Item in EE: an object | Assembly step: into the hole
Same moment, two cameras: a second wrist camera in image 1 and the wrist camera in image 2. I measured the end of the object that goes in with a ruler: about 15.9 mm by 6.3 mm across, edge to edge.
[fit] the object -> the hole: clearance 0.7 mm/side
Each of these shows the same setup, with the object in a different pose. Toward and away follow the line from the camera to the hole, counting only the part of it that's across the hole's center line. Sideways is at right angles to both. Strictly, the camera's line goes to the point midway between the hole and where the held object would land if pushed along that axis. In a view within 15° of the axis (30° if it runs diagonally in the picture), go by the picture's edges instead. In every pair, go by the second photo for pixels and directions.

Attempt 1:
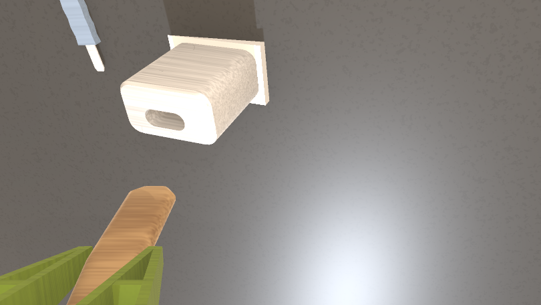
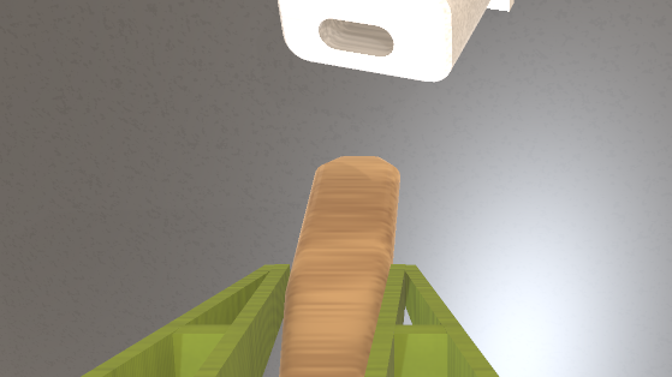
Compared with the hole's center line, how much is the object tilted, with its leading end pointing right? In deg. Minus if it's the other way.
-12
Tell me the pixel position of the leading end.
[359, 164]
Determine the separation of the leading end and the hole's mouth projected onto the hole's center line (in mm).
26.4 mm

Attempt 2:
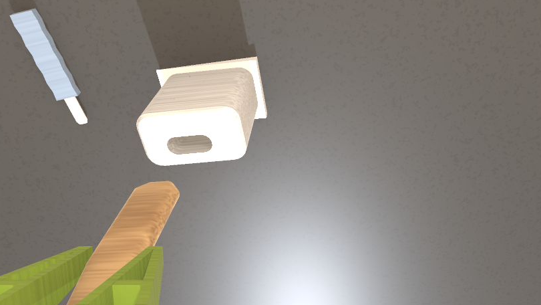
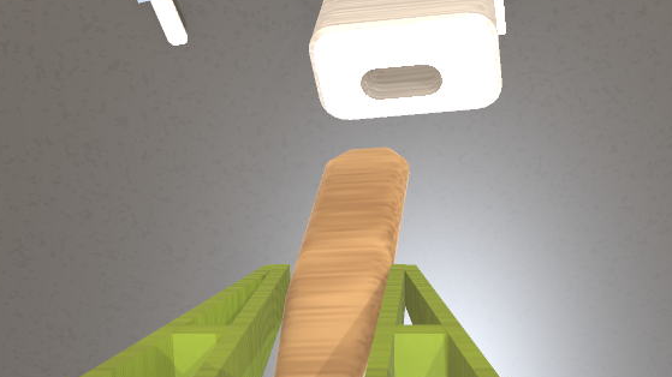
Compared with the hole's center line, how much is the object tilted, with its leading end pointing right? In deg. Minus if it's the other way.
3
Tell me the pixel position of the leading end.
[370, 156]
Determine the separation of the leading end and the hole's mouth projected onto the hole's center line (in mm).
22.3 mm
